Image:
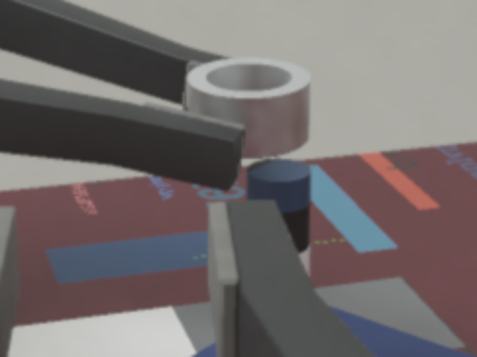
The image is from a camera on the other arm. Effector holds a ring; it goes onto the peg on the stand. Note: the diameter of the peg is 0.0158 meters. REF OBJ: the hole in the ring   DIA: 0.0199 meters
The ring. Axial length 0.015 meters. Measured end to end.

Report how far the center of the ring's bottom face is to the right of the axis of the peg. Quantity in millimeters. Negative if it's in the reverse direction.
-7.1
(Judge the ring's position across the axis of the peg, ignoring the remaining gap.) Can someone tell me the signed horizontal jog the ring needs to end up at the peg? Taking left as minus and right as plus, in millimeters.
+7.1 mm
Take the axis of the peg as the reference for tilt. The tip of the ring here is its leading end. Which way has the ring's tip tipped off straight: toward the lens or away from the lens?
Away from the lens, by 2°.
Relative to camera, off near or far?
Near
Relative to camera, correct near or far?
Far
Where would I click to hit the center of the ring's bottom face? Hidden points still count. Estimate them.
[249, 136]
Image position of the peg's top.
[278, 169]
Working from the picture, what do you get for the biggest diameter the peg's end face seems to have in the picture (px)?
65
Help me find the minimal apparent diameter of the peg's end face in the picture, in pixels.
23
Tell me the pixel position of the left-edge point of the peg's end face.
[246, 169]
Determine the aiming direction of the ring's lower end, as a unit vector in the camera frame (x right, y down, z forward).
[0.01, 0.92, 0.39]
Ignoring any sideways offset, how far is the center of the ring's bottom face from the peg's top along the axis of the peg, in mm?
10.7 mm
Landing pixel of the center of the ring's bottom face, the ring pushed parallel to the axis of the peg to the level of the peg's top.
[248, 179]
